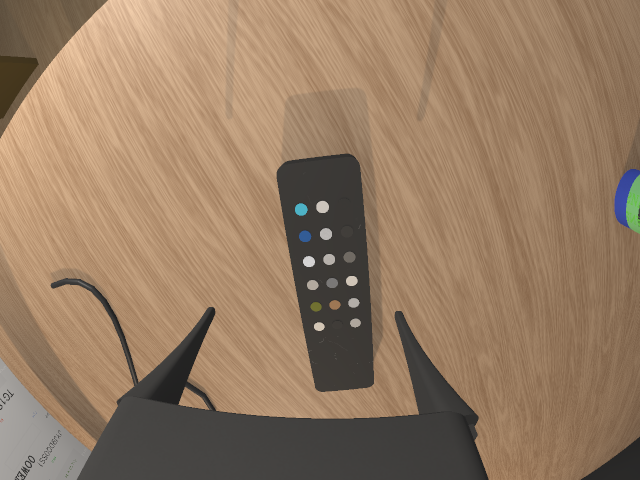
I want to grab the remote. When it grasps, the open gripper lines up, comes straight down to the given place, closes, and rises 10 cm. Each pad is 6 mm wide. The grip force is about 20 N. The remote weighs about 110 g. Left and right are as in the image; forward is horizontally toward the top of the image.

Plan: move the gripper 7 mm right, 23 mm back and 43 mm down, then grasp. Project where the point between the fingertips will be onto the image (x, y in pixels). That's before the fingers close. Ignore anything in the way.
(317, 306)

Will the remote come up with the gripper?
Yes
